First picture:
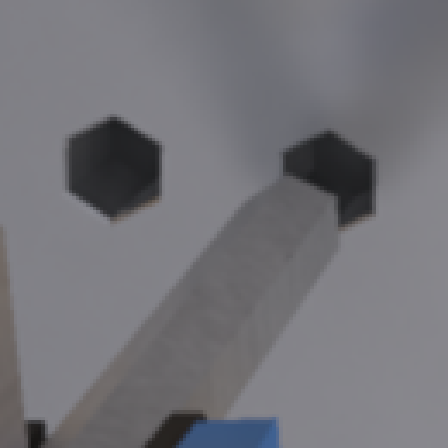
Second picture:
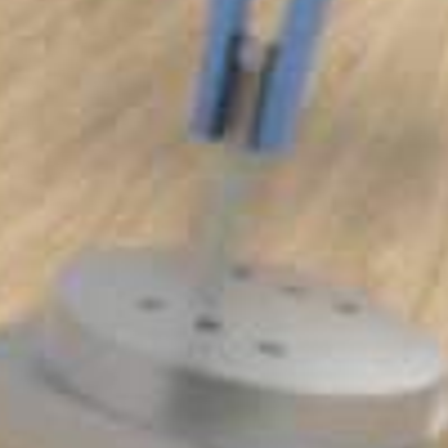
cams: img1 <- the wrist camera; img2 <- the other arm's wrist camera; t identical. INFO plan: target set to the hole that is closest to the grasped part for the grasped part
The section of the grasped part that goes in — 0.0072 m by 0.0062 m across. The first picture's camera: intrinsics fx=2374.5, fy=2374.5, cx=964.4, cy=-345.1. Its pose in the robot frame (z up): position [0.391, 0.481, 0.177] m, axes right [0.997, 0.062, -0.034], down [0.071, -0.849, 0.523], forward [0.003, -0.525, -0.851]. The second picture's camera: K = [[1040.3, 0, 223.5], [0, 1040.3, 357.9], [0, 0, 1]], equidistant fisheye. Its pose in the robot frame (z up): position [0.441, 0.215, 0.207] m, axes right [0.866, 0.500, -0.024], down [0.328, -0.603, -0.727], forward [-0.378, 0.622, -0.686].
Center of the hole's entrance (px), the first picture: (326, 184)
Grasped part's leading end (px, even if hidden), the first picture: (293, 222)
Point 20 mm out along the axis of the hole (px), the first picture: (238, 287)
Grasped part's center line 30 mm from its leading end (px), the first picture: (150, 413)
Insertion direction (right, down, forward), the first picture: [0.00, -0.10, 1.00]
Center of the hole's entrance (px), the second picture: (207, 324)
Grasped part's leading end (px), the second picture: (205, 305)
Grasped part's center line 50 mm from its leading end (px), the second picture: (254, 79)
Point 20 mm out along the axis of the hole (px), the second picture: (226, 237)
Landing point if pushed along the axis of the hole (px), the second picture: (201, 324)
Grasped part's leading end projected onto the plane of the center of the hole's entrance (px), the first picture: (311, 201)

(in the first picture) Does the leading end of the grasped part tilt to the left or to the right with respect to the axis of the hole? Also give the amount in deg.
Left, 1.0°

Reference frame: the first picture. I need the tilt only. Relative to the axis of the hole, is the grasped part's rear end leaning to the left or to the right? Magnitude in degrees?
Right, 1.0°

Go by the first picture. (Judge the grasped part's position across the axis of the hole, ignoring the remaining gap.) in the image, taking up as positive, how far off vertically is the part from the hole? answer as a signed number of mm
-1.2 mm

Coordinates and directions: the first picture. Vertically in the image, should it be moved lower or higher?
Higher

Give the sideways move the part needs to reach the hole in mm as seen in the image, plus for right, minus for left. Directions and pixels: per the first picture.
+1.1 mm

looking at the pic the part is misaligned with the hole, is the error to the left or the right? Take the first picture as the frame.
to the left

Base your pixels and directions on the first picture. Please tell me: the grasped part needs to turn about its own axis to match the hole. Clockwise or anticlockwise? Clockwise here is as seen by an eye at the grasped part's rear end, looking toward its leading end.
Clockwise

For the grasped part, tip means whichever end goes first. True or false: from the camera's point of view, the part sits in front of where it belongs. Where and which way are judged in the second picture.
True

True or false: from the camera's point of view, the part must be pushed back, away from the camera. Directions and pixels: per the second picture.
True
